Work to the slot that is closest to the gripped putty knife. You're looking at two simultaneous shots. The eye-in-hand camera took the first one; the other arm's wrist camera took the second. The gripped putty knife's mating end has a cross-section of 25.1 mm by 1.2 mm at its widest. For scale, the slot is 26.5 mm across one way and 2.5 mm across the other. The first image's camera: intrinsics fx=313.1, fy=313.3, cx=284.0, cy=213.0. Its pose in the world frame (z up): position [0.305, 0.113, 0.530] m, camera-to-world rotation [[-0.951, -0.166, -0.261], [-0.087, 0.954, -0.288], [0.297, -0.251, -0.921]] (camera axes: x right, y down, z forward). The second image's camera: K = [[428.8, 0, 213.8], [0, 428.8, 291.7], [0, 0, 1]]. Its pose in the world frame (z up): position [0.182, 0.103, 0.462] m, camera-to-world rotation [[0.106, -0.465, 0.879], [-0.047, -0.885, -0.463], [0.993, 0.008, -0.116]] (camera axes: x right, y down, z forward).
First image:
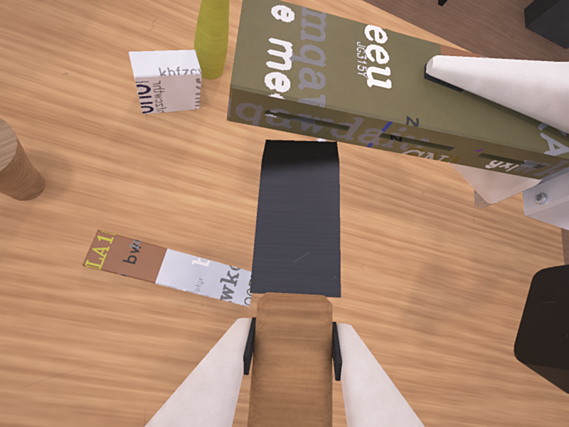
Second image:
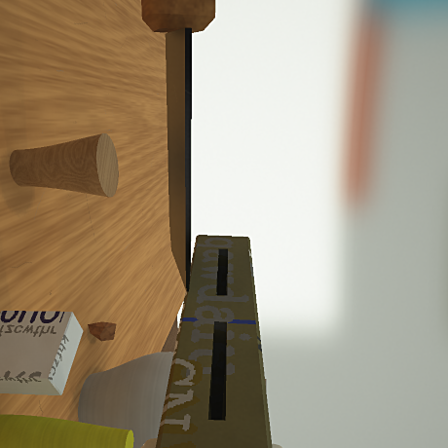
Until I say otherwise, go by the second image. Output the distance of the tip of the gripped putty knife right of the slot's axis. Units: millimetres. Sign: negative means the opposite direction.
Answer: -10.7
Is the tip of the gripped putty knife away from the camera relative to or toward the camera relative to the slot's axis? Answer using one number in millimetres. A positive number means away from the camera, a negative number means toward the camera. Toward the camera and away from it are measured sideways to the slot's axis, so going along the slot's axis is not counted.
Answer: -0.5
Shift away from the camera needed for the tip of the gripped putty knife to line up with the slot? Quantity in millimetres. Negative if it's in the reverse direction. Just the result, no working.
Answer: 0.5
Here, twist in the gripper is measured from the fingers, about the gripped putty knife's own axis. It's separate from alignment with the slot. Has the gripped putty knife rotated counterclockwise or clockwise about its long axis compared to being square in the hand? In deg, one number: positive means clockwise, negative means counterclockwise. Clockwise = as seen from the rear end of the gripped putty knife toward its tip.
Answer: 0
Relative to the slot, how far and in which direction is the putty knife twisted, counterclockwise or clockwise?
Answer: It's twisted 15° counterclockwise.
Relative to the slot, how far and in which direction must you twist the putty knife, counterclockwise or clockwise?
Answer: Twist it 15° clockwise.
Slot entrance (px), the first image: (307, 120)
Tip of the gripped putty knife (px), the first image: (301, 141)
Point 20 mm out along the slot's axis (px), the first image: (305, 180)
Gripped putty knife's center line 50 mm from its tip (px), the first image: (295, 294)
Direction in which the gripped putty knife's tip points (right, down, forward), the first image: [0.05, -0.93, 0.36]
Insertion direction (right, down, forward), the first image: [0.05, -0.93, 0.36]
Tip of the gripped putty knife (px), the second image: (179, 269)
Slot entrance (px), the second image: (222, 269)
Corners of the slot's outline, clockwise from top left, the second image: (218, 248), (227, 248), (227, 295), (215, 295)
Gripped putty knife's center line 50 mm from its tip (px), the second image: (176, 32)
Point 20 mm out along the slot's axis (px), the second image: (226, 189)
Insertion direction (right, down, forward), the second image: [-0.03, 0.88, 0.48]
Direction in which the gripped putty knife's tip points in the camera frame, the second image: [-0.03, 0.88, 0.48]
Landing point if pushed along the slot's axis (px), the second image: (179, 269)
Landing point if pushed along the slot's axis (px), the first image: (301, 140)
